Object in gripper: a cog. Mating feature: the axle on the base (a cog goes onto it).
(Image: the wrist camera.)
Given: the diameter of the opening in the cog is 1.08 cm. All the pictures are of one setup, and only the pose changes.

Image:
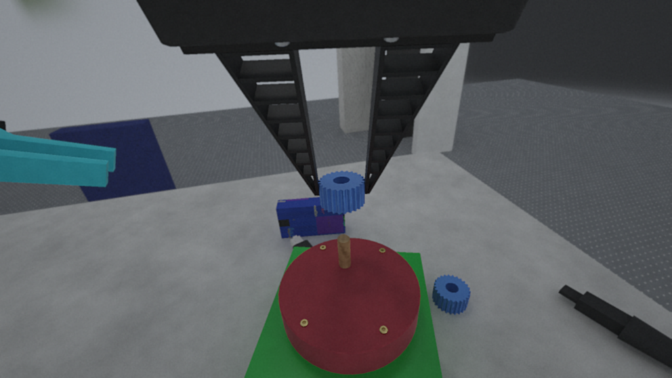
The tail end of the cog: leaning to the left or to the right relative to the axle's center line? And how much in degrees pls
0°

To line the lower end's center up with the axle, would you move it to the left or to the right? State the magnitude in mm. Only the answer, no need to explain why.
left, 1 mm
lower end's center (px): [342, 202]
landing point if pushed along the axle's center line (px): [344, 233]
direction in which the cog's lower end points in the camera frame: [0.05, 0.89, 0.45]

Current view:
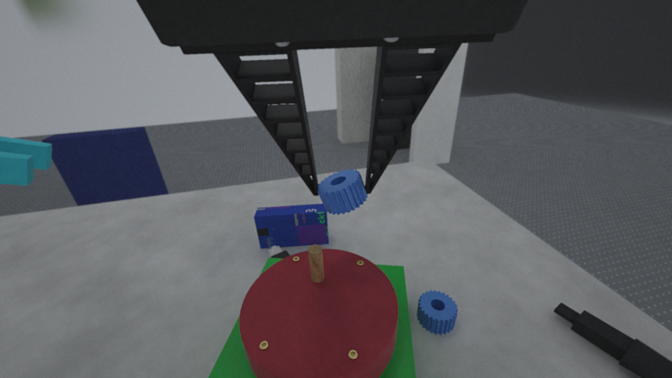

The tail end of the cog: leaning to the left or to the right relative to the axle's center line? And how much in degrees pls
left, 18°

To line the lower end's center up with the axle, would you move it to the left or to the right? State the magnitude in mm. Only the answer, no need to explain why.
left, 22 mm
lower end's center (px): [346, 201]
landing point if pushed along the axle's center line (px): [347, 227]
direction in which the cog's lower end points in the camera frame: [0.34, 0.84, 0.42]

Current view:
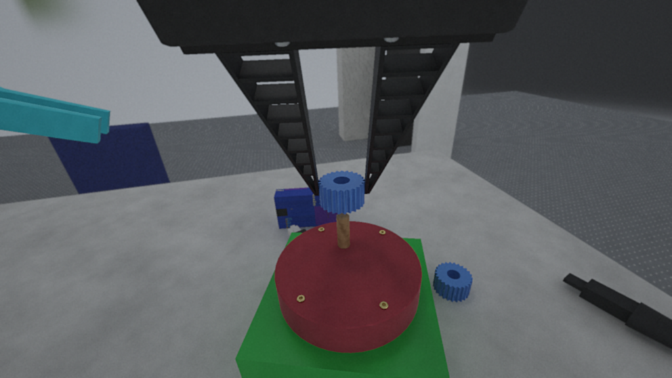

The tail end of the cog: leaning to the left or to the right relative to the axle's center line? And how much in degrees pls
0°

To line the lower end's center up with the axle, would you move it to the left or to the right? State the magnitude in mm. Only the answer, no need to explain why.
0 mm
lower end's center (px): [342, 202]
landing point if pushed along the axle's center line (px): [342, 214]
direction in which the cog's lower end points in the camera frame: [0.04, 0.88, 0.47]
